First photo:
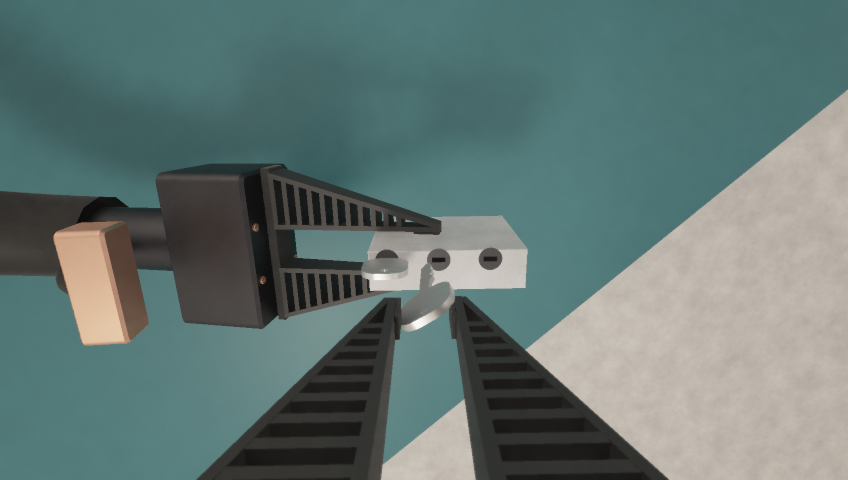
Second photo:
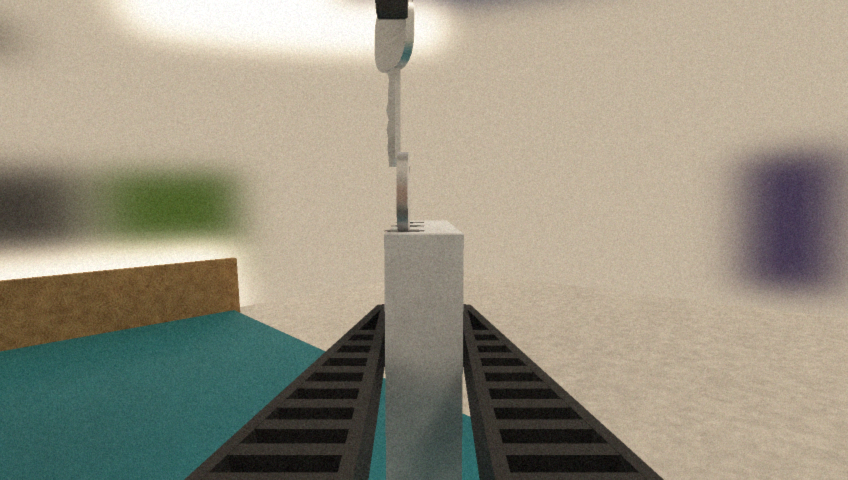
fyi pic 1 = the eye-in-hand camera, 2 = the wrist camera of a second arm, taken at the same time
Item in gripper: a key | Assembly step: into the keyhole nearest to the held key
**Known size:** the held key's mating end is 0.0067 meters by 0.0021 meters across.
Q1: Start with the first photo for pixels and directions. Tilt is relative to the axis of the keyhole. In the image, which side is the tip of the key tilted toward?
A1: Right
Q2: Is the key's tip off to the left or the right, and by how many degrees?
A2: The right, 2°
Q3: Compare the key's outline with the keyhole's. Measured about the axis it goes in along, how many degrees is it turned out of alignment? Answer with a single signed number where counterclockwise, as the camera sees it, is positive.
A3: +31 degrees
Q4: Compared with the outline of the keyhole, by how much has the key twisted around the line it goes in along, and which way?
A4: Anticlockwise, 31°.
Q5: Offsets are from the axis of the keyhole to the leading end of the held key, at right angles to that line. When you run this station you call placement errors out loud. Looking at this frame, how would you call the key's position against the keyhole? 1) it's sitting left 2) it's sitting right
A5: 1
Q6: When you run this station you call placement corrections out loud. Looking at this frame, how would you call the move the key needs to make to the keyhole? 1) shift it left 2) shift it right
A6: 2
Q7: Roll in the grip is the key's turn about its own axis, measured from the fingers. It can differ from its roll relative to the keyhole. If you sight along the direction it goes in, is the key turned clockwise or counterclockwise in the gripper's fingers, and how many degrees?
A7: Counterclockwise, 31 degrees
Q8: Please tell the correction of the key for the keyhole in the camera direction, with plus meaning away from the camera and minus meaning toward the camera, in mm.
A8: +5.2 mm
